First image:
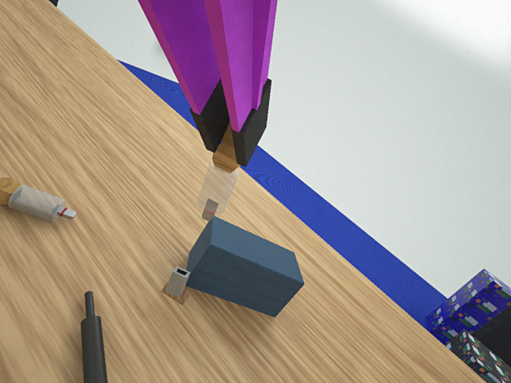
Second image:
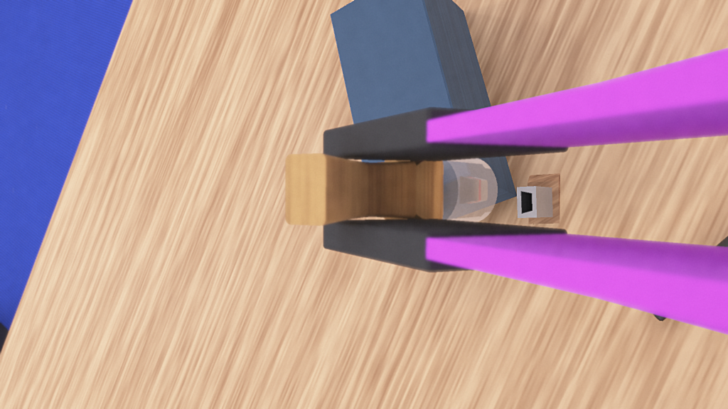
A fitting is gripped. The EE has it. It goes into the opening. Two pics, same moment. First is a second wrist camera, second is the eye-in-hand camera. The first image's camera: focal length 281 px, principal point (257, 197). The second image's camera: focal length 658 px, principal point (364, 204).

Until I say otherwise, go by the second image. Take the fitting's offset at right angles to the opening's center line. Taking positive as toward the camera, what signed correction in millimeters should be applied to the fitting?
-4.2 mm
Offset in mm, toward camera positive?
4.2 mm
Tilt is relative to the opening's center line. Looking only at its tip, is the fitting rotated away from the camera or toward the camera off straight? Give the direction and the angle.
Away from the camera, 1.6°
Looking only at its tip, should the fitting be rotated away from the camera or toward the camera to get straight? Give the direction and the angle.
Toward the camera, 1.6°
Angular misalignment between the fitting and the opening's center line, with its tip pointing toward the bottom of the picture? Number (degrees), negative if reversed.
-1.2
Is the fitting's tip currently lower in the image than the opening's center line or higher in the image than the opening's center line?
Higher
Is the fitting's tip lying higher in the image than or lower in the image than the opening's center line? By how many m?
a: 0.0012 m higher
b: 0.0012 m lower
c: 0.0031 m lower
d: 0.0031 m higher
d
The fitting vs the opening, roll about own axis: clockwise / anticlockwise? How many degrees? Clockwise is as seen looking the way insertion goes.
2.8° clockwise
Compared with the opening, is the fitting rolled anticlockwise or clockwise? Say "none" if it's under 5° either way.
none
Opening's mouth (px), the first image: (181, 272)
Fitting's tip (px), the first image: (206, 219)
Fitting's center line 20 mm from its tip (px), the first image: (216, 190)
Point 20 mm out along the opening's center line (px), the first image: (190, 249)
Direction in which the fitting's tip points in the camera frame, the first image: [-0.37, 0.85, 0.38]
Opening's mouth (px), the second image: (526, 202)
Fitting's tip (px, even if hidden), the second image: (483, 190)
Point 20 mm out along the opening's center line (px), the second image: (504, 201)
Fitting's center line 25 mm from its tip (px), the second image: (445, 190)
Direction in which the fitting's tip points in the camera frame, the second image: [0.52, -0.02, 0.85]
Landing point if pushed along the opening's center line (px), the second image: (539, 193)
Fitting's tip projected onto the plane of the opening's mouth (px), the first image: (182, 277)
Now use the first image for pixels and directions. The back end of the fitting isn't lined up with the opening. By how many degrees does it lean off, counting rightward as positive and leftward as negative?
-1.6°
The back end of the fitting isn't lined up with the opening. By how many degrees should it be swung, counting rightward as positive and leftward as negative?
+1.6°
